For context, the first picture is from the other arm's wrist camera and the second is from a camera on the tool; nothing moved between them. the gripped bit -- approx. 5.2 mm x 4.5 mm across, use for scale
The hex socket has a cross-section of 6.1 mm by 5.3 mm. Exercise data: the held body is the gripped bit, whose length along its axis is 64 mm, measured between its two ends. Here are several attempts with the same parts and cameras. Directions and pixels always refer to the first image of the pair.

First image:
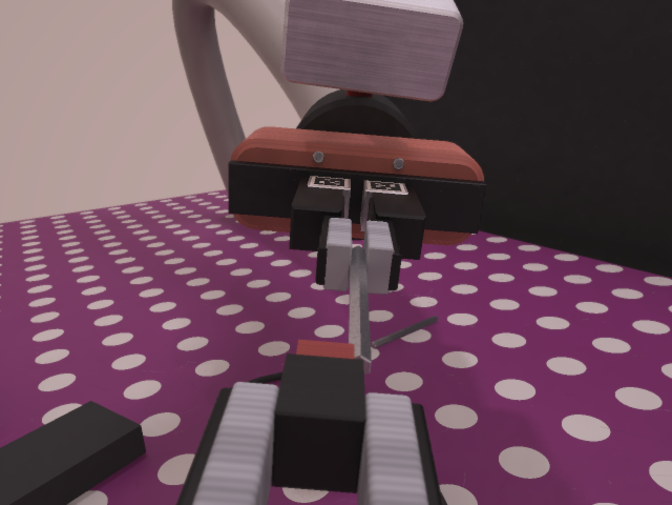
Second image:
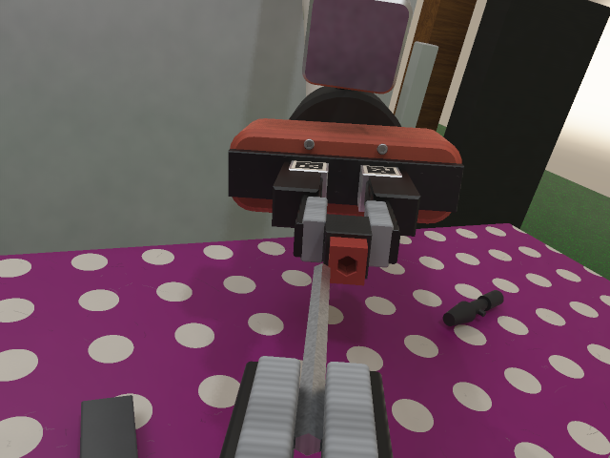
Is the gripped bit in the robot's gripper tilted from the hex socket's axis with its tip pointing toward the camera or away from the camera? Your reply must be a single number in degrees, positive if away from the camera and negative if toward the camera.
0
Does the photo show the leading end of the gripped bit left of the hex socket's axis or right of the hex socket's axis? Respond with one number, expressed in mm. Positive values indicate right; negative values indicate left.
7
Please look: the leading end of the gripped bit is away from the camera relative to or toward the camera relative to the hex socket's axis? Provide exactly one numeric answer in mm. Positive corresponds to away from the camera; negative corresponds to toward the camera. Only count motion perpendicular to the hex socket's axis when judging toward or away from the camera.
1
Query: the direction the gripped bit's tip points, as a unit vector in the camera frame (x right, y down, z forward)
[-0.03, 0.36, -0.93]
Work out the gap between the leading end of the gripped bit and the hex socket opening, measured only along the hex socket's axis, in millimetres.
3 mm

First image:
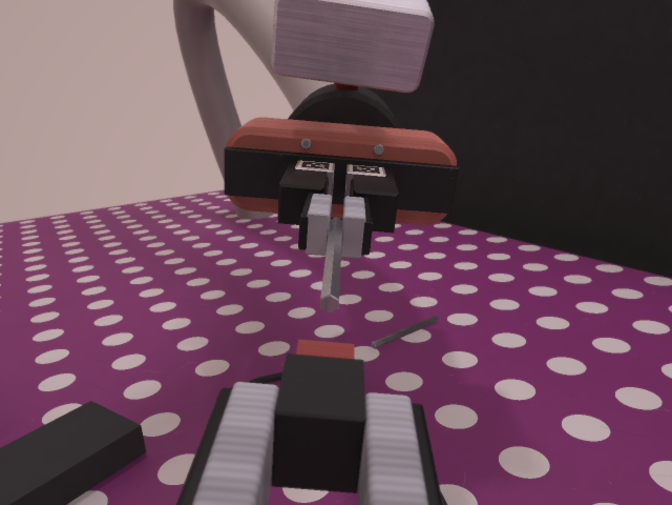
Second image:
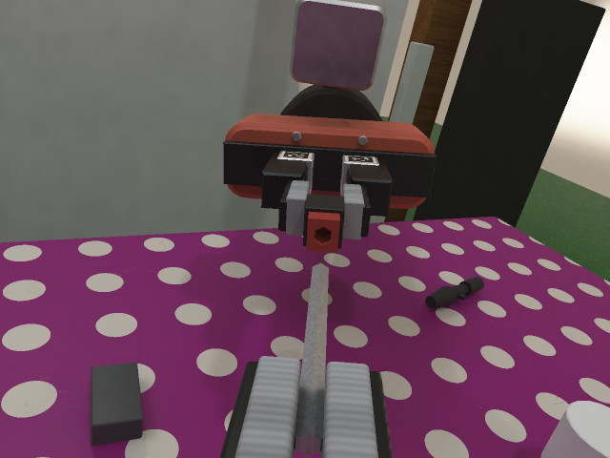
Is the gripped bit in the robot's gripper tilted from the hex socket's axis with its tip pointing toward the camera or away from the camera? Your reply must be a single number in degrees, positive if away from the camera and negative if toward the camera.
0
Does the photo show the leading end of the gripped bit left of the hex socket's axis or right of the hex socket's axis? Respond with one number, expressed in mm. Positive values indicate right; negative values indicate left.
0
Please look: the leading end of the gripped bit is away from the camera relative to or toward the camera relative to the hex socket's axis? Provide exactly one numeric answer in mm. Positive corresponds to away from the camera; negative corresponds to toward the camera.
0
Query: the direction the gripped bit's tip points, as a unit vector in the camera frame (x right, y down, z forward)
[-0.03, 0.36, -0.93]
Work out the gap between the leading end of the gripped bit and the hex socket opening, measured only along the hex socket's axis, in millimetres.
28 mm

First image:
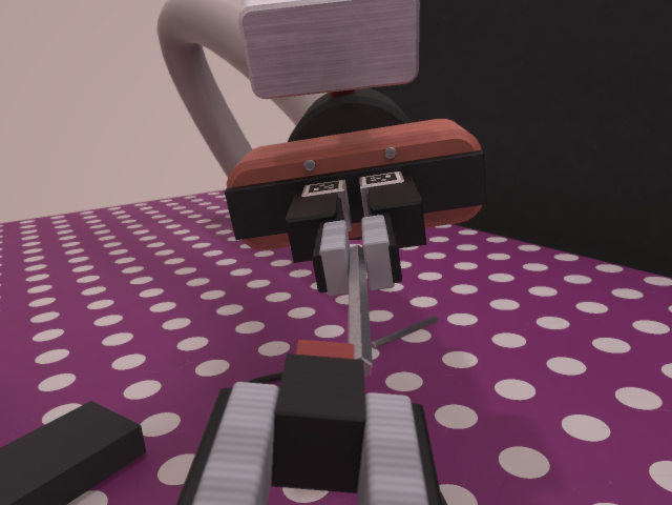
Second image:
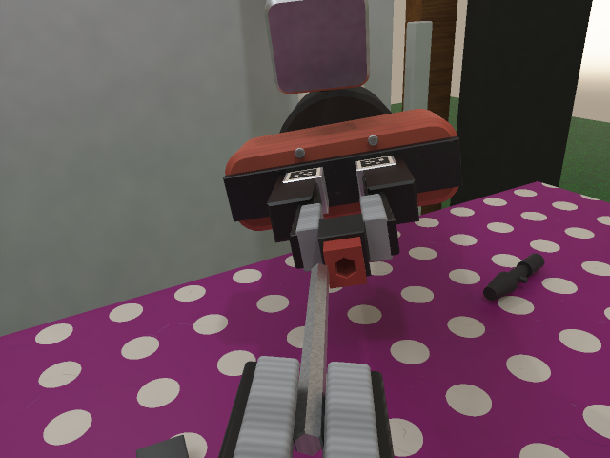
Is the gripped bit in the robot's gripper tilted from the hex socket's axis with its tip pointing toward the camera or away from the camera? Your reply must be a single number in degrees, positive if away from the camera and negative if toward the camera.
0
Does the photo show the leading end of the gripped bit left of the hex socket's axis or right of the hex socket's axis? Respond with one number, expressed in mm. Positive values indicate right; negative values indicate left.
7
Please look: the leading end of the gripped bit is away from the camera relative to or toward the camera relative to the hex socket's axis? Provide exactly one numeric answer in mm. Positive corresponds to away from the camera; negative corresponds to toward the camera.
0
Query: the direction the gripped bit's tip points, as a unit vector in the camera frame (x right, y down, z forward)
[-0.03, 0.36, -0.93]
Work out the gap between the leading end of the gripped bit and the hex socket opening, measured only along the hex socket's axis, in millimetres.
0 mm

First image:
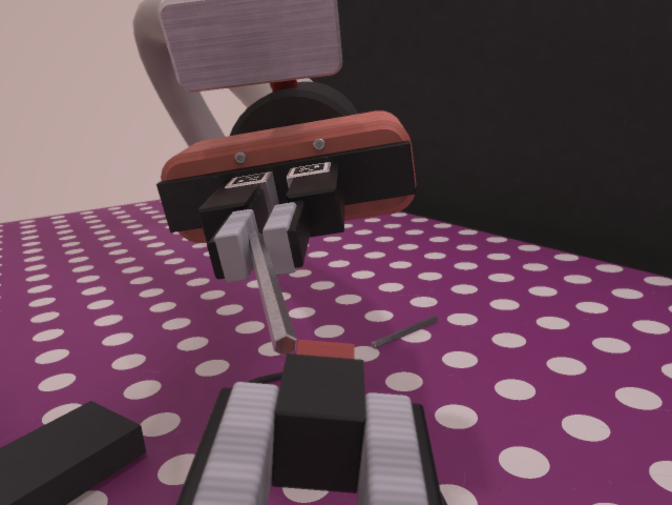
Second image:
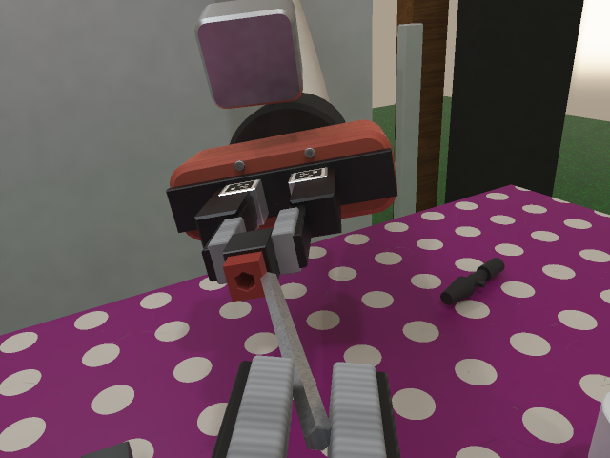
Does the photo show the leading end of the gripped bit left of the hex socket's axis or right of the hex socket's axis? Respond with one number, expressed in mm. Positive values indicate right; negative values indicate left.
-8
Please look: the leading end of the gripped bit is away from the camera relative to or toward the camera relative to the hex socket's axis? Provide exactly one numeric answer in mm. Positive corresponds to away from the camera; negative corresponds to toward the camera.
-1
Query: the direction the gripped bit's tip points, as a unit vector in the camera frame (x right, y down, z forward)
[0.23, 0.36, -0.90]
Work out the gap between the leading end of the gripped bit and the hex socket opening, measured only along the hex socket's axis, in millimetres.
4 mm
